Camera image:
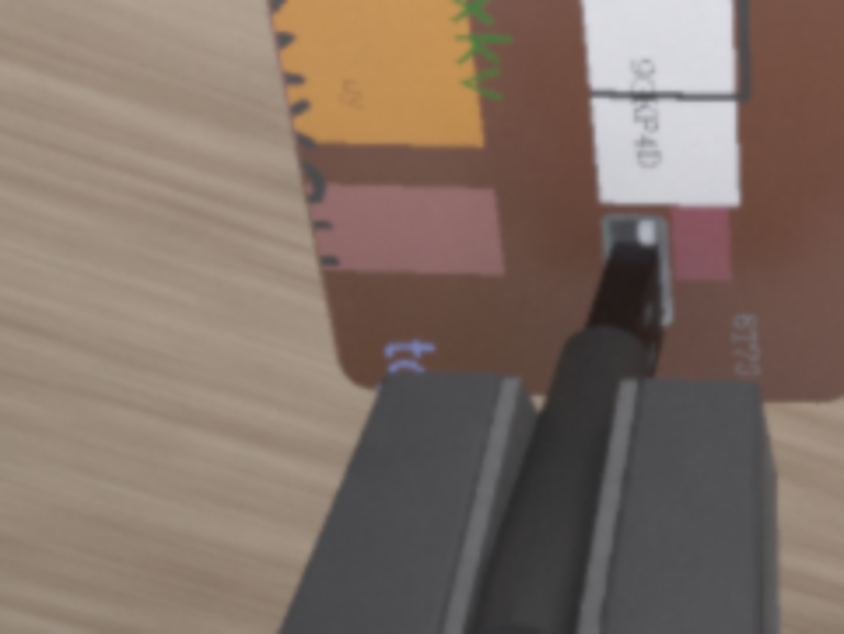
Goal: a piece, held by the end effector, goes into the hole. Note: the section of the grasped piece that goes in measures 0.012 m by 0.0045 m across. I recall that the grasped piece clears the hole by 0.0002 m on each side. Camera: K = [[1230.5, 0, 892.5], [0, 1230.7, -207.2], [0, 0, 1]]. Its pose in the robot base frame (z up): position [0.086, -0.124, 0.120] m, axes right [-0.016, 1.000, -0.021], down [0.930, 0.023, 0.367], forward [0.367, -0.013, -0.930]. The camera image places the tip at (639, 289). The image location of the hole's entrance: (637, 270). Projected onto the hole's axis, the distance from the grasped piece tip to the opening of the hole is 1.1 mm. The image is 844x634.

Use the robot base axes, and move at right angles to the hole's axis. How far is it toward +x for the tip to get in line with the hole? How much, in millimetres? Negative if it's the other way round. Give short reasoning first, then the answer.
Move to the right ≈ -0.6 mm, along [0.27, 0.96, 0.00]
Move further from the camera ≈ -1.2 mm, along [0.96, -0.27, 0.00]
x: -0.6 × 0.27 + -1.2 × 0.96 = -1.3 mm
Final answer: -1.3

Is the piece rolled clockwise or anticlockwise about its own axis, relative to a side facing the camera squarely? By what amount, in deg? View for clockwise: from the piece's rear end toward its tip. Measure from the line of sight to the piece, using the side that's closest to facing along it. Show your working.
Across its tip, its midline runs from (616, 288) to (662, 289)
Square to the camera, that would run from (616, 283) to (661, 294)
So it's rolled about 16° anticlockwise
Final answer: anticlockwise, 16°

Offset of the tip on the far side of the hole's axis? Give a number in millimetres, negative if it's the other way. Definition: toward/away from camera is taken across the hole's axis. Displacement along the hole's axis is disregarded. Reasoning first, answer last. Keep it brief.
Tip at (639, 289), hole at (637, 270)
Gap along the axis ≈ 1.1 mm
Pushed straight in, it lands at (641, 281)
Its miss has a component of 9.3 px further from the camera
Scale that way ≈ 7.88 px/mm
Offset = 9.3 / 7.88 = 1.2 mm
Final answer: 1.2

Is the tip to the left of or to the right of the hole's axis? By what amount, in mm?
right, 0.6 mm

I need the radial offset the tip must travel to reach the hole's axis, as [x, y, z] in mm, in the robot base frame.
[-1.3, -0.3, 0.0]

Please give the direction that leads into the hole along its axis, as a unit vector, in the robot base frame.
[0.00, 0.00, -1.00]
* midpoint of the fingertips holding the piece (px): (596, 427)
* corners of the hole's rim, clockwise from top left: (609, 219), (658, 221), (665, 319), (617, 318)
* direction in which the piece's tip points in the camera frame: [0.02, -0.37, 0.93]
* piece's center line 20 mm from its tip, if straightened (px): (588, 467)
